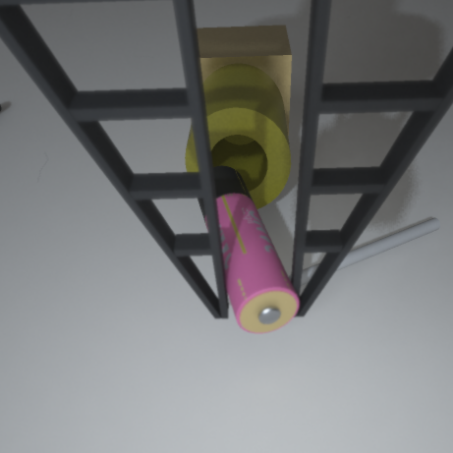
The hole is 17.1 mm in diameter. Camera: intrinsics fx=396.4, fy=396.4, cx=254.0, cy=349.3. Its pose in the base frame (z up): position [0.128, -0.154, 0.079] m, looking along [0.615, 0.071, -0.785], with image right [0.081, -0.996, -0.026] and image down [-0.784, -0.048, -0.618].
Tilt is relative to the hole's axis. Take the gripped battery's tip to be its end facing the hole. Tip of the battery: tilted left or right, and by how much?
Left by 15°

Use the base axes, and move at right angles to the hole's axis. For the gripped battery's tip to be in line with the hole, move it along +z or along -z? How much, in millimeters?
+z, 4.7 mm

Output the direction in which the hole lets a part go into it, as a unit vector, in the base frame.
[1.00, 0.09, 0.00]

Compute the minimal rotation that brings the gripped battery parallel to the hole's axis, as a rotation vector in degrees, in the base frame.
[0, 2, -15]

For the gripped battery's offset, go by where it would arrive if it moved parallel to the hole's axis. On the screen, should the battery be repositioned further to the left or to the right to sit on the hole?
It should be repositioned further to the right.

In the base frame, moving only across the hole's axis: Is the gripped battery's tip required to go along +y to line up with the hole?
no

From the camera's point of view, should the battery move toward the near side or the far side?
Toward the near side.

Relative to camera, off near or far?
Far

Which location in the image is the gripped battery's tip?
[220, 189]

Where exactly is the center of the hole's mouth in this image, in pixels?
[238, 165]

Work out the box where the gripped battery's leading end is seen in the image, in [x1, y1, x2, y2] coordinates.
[195, 165, 243, 210]

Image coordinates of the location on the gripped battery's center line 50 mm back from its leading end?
[268, 313]

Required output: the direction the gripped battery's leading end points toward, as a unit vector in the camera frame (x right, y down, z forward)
[-0.26, -0.77, 0.58]

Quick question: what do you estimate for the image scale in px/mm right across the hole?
3.5

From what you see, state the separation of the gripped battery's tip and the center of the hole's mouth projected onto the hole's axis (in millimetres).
4.1 mm

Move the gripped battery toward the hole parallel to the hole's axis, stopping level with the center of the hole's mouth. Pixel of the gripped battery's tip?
[220, 181]
